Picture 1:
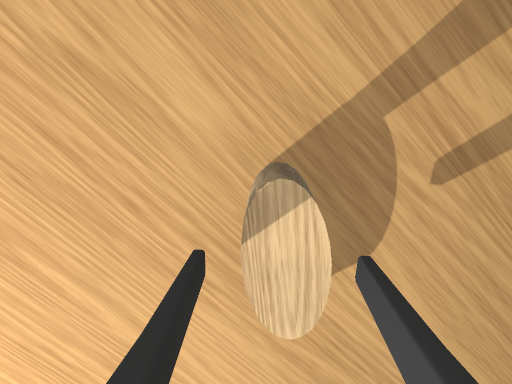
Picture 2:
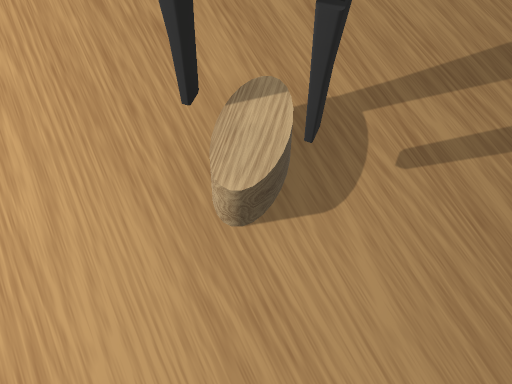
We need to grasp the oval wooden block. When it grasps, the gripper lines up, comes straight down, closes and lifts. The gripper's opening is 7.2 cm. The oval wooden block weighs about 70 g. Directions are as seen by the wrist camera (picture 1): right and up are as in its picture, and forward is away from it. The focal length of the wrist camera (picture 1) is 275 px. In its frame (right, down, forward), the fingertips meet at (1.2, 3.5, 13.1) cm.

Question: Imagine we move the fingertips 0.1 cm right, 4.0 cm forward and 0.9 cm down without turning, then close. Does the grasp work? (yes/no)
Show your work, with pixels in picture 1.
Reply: Open fingertips: (218, 259) and (334, 264)
Their height above the table: 0.7 cm
Way in: clear.
The fingers overlap it by 2.9 cm from their tips.
Width at the pads: 4.3 cm
Once gripped, the pads press on it about 5° from head-on.
Weight: about 70 g
Center of mass: (283, 248), 1.6 cm horizontally from the middle of where it's gripped
The pads can hold that.
Answer: yes

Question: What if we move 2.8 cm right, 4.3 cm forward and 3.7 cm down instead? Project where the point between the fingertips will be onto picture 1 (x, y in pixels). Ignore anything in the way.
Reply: (318, 304)

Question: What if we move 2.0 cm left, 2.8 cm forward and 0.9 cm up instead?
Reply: (241, 236)

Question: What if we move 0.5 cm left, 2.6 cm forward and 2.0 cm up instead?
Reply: (268, 216)

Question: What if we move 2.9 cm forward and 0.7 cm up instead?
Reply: (276, 239)

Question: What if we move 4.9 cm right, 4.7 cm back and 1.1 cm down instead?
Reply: (454, 341)

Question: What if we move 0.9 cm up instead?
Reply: (280, 246)

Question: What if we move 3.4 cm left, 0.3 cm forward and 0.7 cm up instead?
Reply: (210, 249)
